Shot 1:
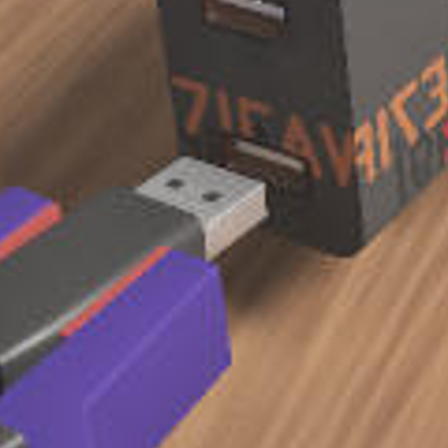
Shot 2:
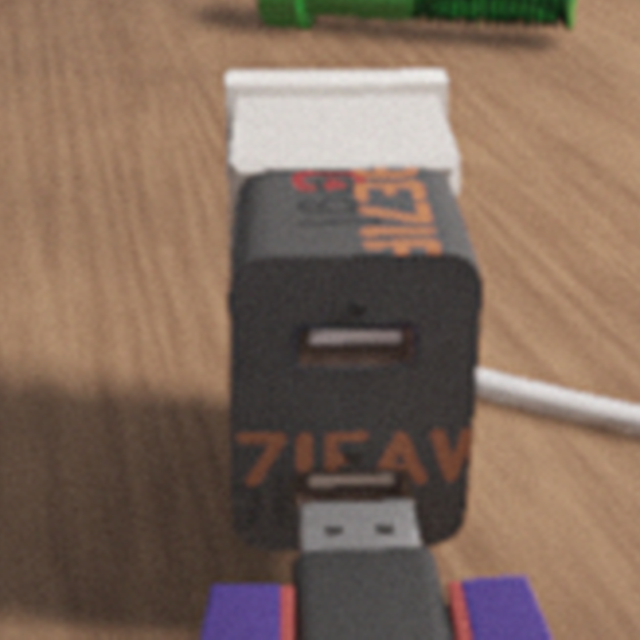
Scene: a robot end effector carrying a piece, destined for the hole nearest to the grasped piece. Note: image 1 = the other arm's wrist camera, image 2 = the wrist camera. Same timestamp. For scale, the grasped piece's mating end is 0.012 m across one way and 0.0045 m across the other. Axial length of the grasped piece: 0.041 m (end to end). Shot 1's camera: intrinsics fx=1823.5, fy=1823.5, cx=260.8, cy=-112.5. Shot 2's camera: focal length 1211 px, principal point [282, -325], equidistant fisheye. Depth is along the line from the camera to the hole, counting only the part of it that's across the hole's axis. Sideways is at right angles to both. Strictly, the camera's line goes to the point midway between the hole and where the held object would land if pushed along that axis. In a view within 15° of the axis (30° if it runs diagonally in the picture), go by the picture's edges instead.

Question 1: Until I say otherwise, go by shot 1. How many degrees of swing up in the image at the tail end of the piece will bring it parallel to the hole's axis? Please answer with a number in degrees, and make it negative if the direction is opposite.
-3

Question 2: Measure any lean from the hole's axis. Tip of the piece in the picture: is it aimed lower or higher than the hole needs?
lower

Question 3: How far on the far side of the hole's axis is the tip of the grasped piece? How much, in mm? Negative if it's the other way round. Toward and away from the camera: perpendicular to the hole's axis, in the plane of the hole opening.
-1

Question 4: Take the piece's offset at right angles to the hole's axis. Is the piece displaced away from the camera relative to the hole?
No

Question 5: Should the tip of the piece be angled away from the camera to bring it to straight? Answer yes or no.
no

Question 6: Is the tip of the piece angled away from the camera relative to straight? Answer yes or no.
yes
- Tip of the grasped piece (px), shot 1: [225, 185]
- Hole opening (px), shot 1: [265, 164]
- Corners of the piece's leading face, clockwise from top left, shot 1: [183, 154], [265, 182], [267, 216], [186, 187]
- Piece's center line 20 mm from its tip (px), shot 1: [111, 267]
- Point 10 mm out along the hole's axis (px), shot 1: [213, 208]
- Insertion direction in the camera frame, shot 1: [0.60, -0.40, 0.69]
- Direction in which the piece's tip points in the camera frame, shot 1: [0.60, -0.32, 0.73]
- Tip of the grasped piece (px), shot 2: [355, 517]
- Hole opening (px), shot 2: [351, 489]
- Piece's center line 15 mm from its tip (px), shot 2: [364, 596]
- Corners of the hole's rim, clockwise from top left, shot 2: [298, 475], [405, 473], [403, 502], [298, 505]
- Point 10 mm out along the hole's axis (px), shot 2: [355, 542]
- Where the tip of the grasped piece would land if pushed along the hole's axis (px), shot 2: [352, 478]
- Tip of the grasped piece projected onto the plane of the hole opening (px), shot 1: [264, 152]
